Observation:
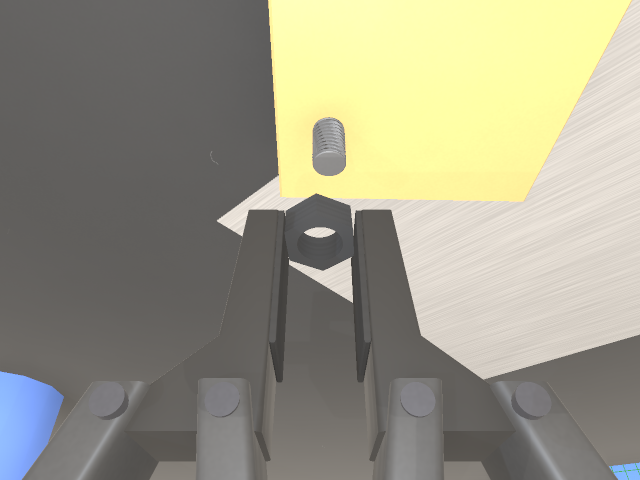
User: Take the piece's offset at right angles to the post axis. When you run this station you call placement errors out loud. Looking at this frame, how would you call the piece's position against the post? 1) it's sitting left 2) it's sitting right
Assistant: 1

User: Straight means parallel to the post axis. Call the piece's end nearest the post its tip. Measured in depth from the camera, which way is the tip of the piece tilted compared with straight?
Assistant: Away from the camera

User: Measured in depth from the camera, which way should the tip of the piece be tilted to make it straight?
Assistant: Toward the camera

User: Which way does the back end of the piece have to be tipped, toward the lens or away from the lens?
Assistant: Away from the lens

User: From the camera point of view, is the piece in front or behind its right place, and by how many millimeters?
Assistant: In front, 1.2 mm

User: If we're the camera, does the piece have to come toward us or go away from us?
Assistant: away from us
